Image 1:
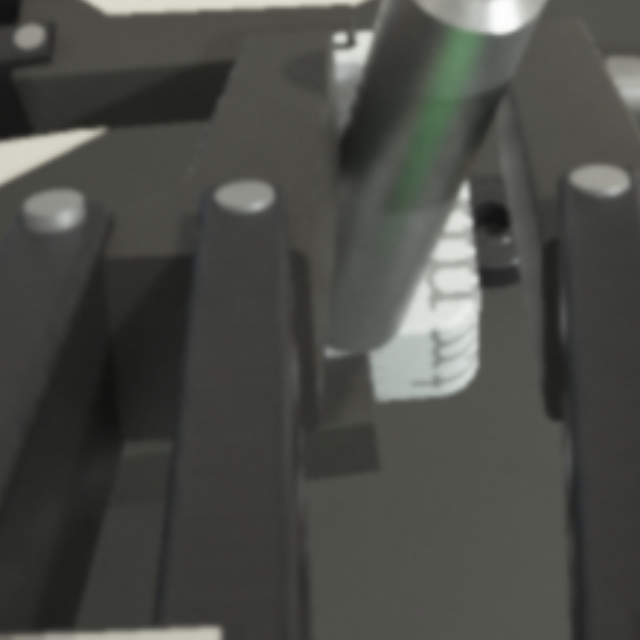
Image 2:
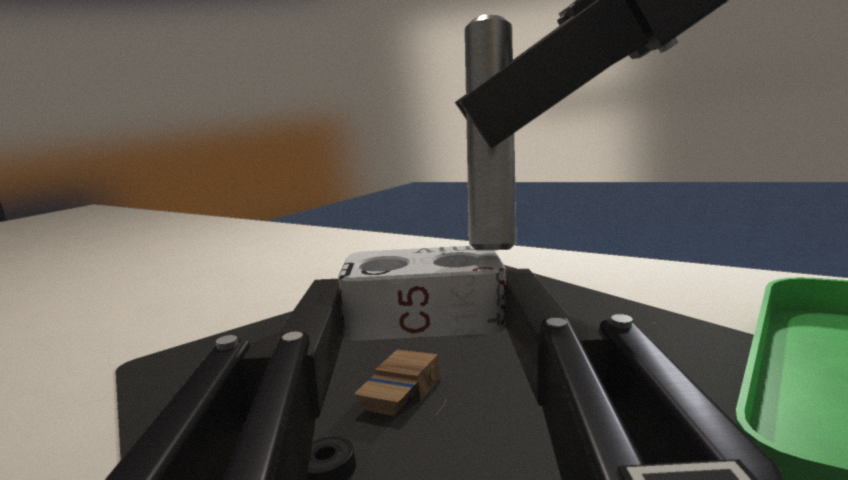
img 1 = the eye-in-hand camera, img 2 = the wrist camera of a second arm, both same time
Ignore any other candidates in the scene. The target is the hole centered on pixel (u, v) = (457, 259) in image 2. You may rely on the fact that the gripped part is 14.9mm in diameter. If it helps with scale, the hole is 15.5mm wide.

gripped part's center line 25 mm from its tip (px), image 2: (491, 170)
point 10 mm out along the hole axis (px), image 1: (343, 201)
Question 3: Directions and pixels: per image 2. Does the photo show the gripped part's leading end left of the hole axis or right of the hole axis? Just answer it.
right
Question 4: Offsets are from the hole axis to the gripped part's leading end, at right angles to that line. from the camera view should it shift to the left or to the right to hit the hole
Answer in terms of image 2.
to the left
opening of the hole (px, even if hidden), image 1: (347, 241)
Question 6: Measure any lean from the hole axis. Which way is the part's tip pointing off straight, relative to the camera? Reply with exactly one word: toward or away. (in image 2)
toward
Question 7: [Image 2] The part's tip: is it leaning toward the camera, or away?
toward
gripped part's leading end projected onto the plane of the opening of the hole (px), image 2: (492, 257)
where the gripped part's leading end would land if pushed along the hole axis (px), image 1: (349, 317)
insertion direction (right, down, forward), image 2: [0.05, 0.97, 0.24]
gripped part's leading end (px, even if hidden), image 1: (348, 307)
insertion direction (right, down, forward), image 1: [0.03, 0.67, 0.74]
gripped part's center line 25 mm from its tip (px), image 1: (385, 208)
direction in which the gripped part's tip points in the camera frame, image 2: [0.02, 1.00, 0.01]
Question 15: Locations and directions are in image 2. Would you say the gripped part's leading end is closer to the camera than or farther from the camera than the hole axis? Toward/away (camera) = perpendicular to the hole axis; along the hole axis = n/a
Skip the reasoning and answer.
farther
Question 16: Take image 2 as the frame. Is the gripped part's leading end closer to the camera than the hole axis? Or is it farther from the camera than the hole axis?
farther
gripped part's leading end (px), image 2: (492, 249)
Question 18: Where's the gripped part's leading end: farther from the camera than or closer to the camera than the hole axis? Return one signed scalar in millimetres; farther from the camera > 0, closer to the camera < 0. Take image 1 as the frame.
-11.2
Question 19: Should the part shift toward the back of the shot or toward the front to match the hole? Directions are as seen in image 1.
Toward the back
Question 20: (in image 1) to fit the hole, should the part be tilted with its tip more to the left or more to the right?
right
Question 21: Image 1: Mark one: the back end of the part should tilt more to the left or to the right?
left
